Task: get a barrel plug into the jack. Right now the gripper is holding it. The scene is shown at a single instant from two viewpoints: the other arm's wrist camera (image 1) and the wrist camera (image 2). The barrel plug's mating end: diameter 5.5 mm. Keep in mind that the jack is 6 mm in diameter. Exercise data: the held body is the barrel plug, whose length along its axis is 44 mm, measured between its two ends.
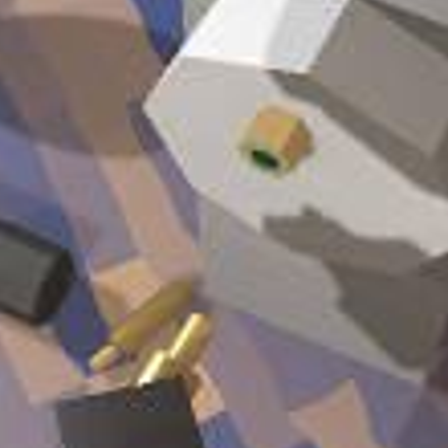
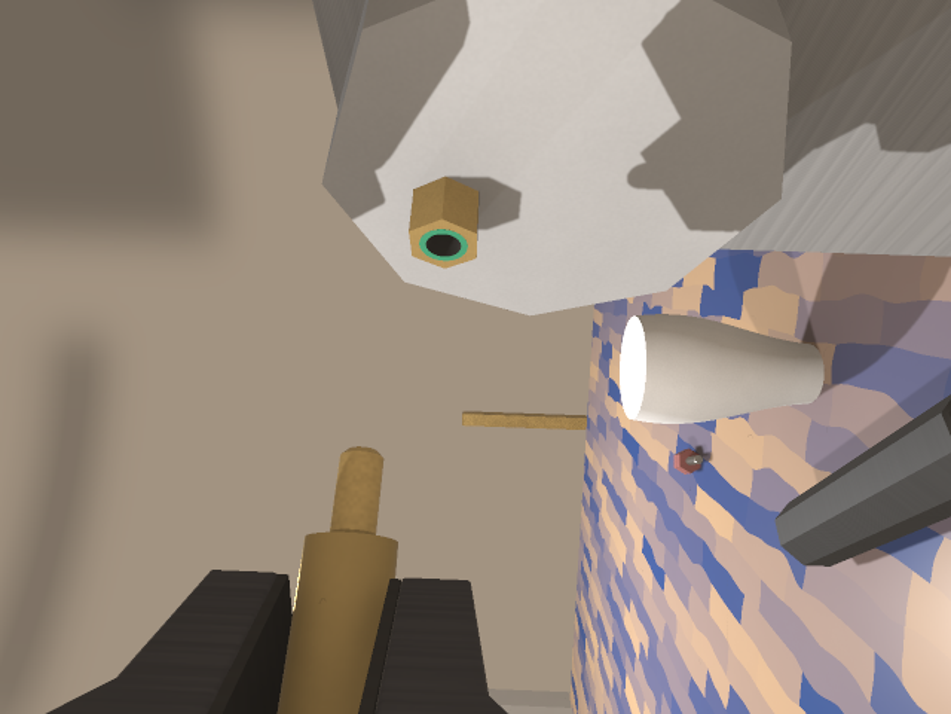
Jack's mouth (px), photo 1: (265, 159)
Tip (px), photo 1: (205, 318)
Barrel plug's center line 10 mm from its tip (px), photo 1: (178, 363)
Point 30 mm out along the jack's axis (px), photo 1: (196, 278)
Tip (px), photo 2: (362, 451)
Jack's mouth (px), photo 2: (443, 245)
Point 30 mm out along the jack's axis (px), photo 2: (430, 407)
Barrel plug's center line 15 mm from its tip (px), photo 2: (347, 576)
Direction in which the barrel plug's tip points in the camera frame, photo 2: [0.03, -0.89, 0.45]
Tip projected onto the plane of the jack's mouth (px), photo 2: (394, 215)
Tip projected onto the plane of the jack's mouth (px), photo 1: (298, 154)
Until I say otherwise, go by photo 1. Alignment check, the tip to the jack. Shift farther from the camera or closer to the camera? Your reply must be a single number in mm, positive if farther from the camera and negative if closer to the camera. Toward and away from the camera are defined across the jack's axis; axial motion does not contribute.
9.0
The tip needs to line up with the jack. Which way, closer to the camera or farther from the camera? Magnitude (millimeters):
9.0 mm farther
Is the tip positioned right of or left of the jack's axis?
Right
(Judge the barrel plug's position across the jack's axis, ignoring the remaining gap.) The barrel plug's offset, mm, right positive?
5.2 mm
